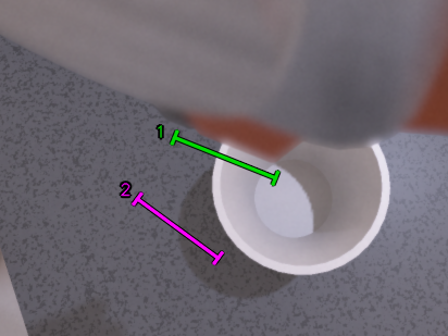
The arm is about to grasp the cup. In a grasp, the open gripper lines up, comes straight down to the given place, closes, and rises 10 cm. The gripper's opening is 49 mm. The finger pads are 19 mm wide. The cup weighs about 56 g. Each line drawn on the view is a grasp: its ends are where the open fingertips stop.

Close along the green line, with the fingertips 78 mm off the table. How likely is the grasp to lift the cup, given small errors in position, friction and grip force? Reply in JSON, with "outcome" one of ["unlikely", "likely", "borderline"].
{"outcome": "unlikely"}
